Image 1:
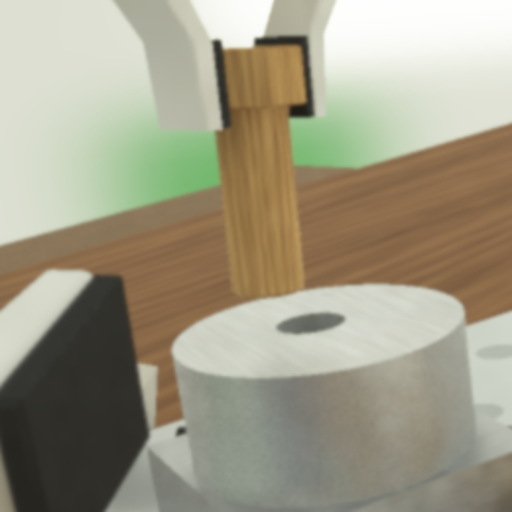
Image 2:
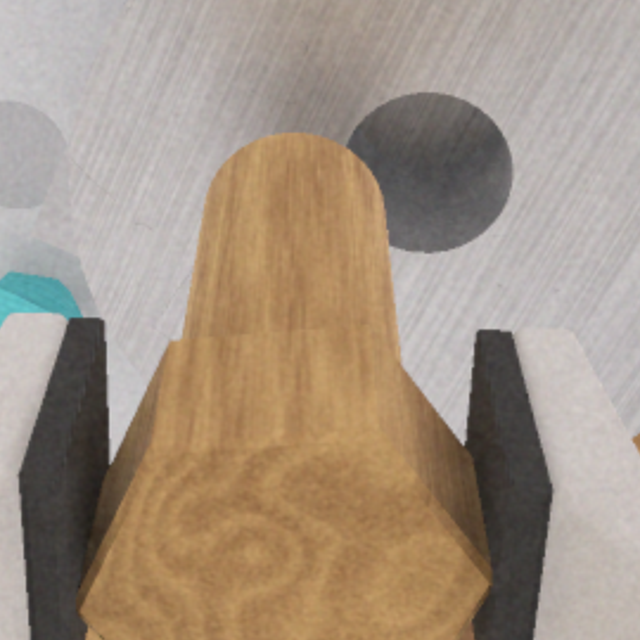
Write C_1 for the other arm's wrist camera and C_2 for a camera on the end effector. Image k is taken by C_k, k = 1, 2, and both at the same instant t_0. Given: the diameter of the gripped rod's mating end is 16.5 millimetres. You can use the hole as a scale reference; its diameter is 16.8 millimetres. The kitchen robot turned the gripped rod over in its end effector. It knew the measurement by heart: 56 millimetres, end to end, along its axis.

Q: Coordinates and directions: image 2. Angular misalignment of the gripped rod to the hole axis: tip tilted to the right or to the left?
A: left
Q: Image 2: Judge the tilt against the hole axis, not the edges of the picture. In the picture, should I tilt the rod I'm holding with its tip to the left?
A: No
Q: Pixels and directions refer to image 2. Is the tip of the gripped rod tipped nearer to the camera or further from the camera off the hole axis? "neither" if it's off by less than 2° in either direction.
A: neither
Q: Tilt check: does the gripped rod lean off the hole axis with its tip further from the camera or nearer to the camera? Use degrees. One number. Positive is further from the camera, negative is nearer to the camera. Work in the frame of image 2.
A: 0.5
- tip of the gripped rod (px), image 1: [269, 292]
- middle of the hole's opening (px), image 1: [310, 323]
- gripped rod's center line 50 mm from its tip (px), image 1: [247, 74]
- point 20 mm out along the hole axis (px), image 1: [299, 244]
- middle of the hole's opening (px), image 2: [426, 174]
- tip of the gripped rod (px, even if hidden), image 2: [294, 213]
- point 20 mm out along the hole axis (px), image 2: [425, 261]
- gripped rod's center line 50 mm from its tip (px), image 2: [284, 536]
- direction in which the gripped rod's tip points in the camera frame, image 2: [0.01, -0.46, 0.89]
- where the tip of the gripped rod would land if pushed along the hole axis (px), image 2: [304, 167]
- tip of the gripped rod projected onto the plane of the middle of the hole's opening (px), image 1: [276, 338]
